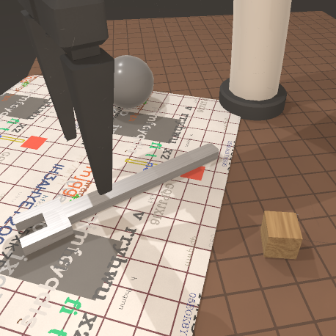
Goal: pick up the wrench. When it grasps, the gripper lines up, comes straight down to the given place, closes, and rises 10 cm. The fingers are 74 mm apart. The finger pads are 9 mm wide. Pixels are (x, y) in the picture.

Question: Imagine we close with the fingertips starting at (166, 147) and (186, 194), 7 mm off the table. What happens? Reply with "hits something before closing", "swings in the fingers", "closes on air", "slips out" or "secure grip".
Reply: swings in the fingers
